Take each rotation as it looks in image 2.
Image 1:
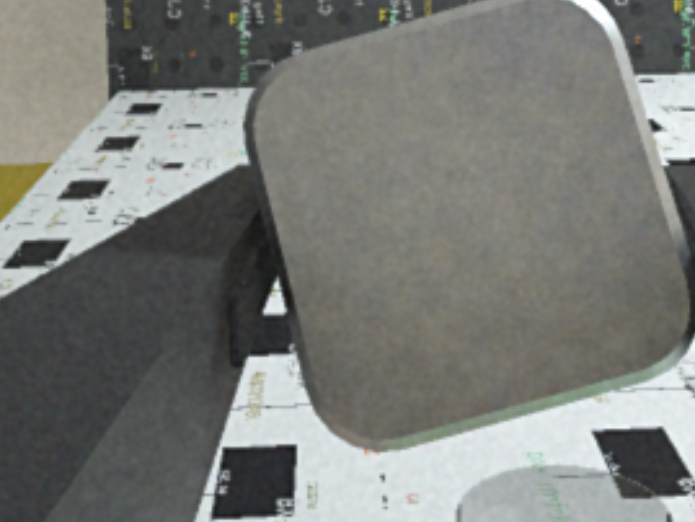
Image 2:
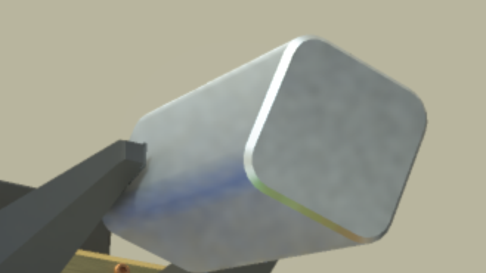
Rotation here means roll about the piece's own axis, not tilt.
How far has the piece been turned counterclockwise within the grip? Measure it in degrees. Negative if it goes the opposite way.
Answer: -16
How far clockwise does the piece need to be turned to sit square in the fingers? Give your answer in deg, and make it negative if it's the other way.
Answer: -16
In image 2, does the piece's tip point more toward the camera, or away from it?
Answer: toward
